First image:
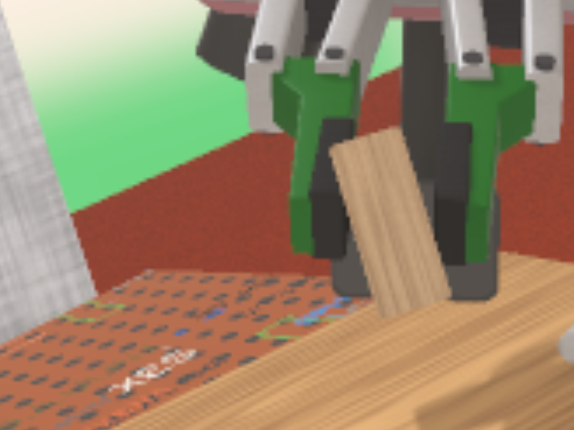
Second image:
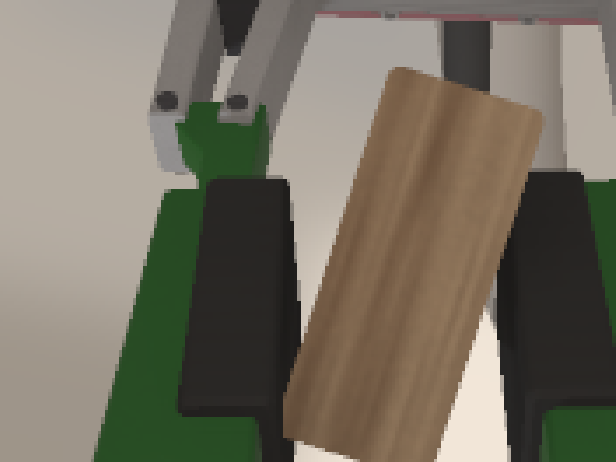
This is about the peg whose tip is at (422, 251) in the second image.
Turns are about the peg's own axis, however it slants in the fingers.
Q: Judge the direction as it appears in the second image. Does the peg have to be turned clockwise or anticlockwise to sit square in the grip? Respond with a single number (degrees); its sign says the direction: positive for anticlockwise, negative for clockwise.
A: +19
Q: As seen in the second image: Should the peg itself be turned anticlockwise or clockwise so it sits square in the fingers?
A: Anticlockwise
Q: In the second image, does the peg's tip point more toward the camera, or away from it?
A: Away
